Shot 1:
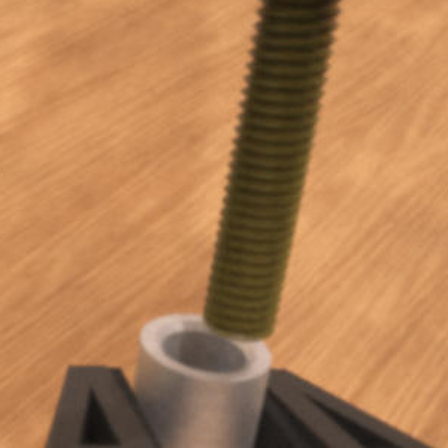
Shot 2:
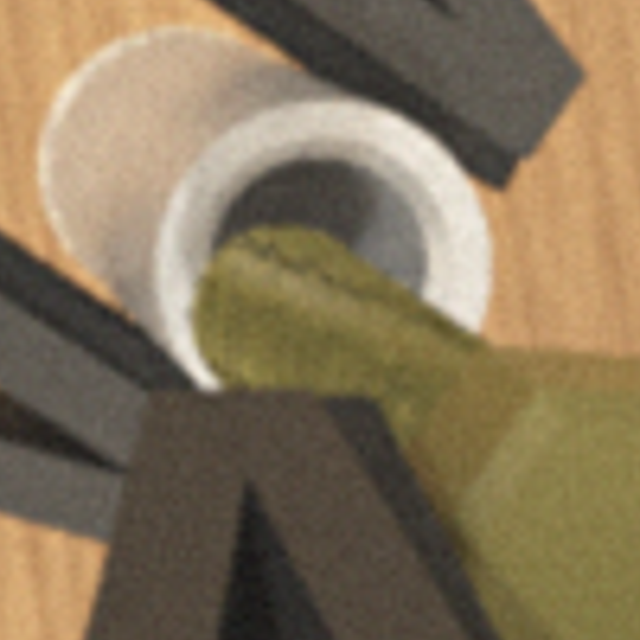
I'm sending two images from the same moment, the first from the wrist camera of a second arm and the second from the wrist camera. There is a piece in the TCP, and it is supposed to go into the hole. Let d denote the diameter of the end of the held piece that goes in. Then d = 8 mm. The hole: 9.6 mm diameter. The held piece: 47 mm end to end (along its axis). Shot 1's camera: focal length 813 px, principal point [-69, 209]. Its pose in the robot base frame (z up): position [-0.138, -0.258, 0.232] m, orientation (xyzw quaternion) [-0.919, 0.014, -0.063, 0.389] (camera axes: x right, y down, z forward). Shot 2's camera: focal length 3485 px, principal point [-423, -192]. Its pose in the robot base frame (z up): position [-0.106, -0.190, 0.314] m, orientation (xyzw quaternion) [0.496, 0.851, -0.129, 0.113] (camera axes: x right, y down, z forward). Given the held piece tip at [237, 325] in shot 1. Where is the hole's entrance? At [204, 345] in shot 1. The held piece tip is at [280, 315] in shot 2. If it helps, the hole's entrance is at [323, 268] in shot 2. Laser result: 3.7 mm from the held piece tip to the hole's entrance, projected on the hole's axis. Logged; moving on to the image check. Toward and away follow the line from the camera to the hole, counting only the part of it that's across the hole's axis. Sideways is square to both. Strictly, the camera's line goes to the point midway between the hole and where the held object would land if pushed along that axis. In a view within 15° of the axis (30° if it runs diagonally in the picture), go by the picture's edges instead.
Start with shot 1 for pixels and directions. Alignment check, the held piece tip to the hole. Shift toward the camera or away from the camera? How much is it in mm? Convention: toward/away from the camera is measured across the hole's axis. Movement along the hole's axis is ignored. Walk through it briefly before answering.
Shot 1: leading end at [237, 325], hole at [204, 345]
Shot 2: leading end at [280, 315], hole at [323, 268]
Let g be the gap along the axis, d the offset away from shot 1's camera, and s the offset to the right in shot 1
s ≈ 3.0 mm
In shot 1 it looks 3.0 mm out along the axis: 0.87 g + 0.49 d - 0.01 s = 3.0
In shot 2 it looks -0.3 mm out along the axis: 0.29 g + 0.88 d - 0.37 s = -0.3
Solving: g = 3.6 mm, d = -0.3 mm
So: 0.3 mm away
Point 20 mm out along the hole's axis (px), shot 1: [233, 184]
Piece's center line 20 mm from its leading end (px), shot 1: [269, 157]
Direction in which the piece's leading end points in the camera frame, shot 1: [-0.03, 0.92, 0.38]
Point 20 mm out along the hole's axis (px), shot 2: [451, 359]
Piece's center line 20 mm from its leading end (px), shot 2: [405, 416]
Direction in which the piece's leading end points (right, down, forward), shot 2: [-0.03, -0.04, 1.00]
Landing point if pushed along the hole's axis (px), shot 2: [260, 300]
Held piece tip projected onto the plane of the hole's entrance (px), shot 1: [231, 352]
